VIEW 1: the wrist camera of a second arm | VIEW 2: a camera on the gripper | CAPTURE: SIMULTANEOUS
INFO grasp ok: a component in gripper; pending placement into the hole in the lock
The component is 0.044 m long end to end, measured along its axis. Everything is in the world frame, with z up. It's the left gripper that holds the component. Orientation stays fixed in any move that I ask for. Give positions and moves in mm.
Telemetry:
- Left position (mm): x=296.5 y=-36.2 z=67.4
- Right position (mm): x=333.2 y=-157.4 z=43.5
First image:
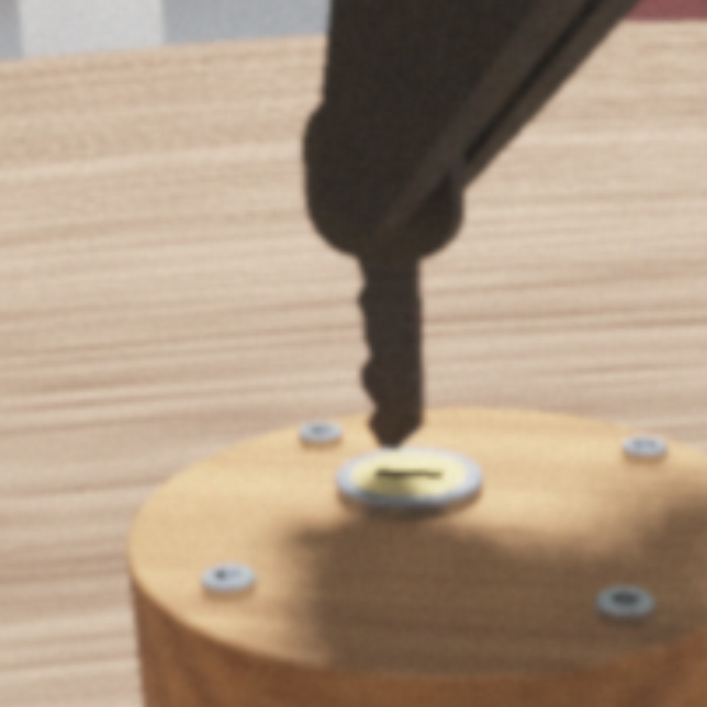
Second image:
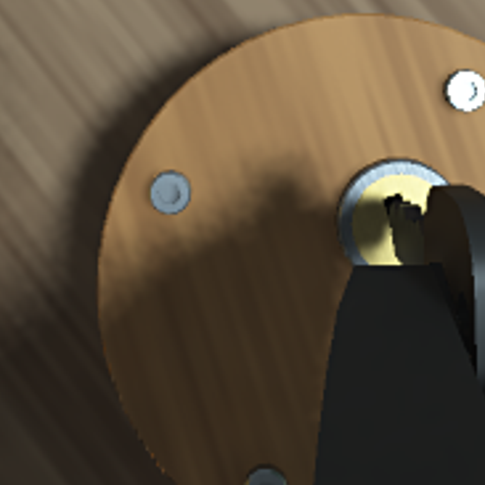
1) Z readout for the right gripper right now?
43.5
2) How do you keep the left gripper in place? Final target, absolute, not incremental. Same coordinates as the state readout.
x=296.5 y=-36.2 z=67.4
